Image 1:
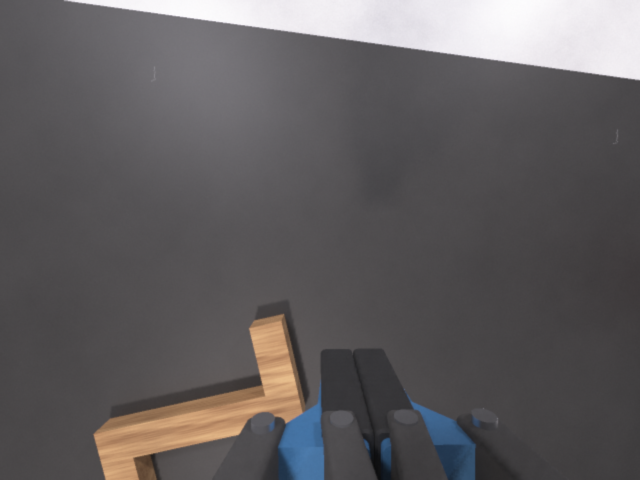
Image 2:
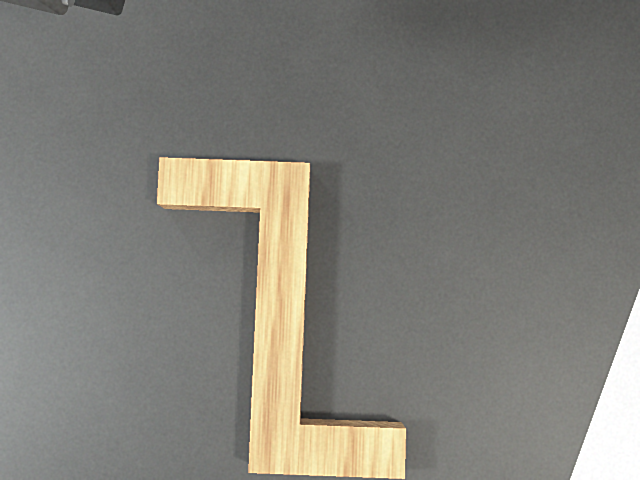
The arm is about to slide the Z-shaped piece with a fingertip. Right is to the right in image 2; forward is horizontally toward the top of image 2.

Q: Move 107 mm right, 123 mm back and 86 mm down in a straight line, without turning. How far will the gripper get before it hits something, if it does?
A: All the way
